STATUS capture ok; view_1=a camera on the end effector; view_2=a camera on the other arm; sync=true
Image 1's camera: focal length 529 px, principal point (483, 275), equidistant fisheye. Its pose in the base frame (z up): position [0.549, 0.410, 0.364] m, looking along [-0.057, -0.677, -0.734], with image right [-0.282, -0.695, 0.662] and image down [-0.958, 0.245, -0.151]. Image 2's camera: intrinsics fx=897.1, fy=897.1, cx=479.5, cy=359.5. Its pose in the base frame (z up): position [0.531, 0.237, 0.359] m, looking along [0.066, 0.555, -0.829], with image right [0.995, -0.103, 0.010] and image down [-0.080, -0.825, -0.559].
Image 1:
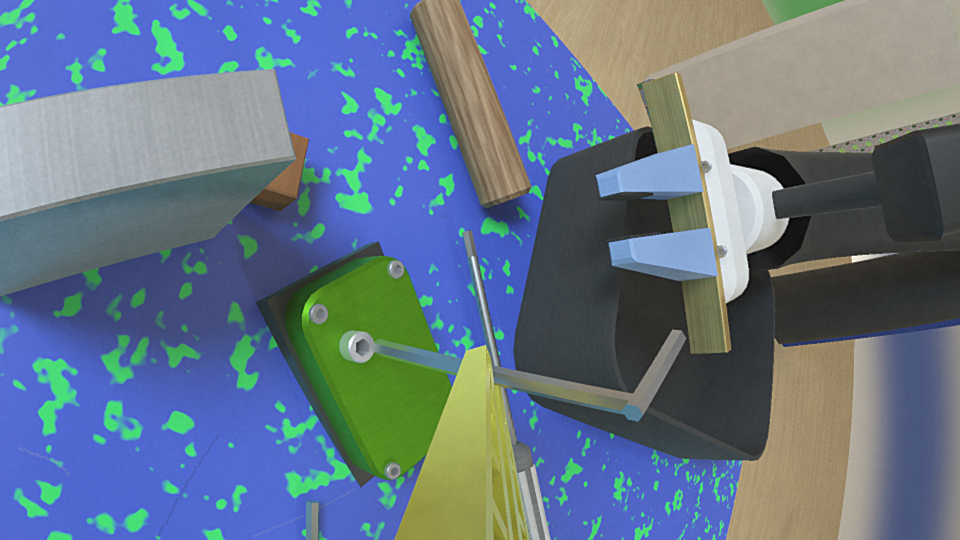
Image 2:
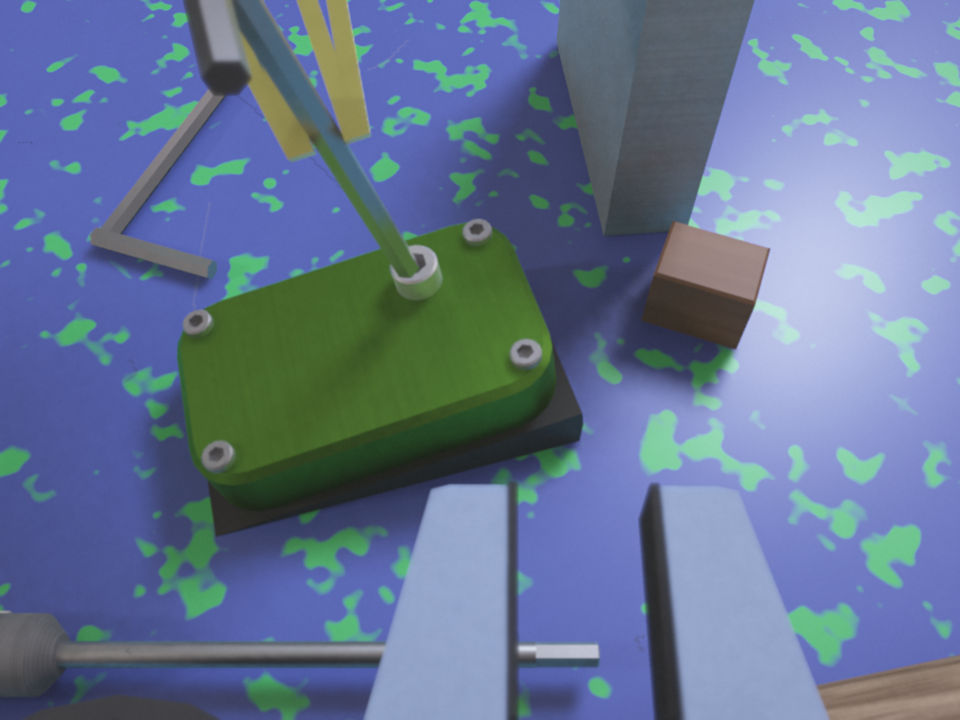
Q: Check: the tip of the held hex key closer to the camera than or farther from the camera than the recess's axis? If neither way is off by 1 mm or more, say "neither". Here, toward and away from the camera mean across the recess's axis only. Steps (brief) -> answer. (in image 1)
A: Image 1: leading end at (377, 346), recess at (362, 347)
Image 2: leading end at (408, 269), recess at (413, 263)
Let g be the gap along the axis, d the offset away from image 1's camera, and s the offset downward in image 1
s ≈ -0.9 mm
In image 1 it looks 3.9 mm out along the axis: 0.55 g + 0.84 d = 3.9
In image 2 it looks -0.7 mm out along the axis: 0.64 g - 0.61 d + 0.47 s = -0.7
Solving: g = 2.5 mm, d = 3.0 mm
So: farther
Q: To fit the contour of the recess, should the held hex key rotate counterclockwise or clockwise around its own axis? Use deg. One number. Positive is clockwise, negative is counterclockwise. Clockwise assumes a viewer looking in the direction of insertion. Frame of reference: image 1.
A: 0
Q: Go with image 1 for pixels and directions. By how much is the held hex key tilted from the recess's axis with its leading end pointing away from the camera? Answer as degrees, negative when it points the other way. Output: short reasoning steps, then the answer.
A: If it were straight, the held hex key would be seen about 35° from end-on
It's seen about 43° from end-on
Its rear end leans 43 - 35 = 8° farther from the camera, so its leading end points closer to the camera
So: -8
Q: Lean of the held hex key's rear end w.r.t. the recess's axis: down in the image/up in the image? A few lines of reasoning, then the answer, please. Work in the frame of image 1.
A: Leading end at (377, 346)
50 mm back along its center line: (531, 383)
If it were straight, that would be at (515, 367)
The difference has a component of 14.1 px down in the image
At about 4.71 px/mm, that's 14.1 / 4.71 = 3.0 mm
Its rear end leans asin(3.0 / 50) = 3° that way, so its leading end points up in the image
So: down
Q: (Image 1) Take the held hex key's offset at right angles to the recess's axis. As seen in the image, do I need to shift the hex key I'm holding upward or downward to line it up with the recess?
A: downward
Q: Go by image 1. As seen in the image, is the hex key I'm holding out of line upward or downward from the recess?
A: upward
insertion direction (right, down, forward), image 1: [-0.72, 0.01, 0.70]
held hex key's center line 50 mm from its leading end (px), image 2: (285, 70)
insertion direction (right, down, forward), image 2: [0.14, 0.52, 0.84]
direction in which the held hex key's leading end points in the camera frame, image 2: [0.24, 0.41, 0.88]
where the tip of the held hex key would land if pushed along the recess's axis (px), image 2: (411, 277)
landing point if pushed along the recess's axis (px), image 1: (372, 345)
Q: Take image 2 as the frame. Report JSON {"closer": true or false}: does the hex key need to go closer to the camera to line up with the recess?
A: {"closer": false}
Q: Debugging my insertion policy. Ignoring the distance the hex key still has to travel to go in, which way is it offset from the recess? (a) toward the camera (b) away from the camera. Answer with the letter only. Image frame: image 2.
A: a
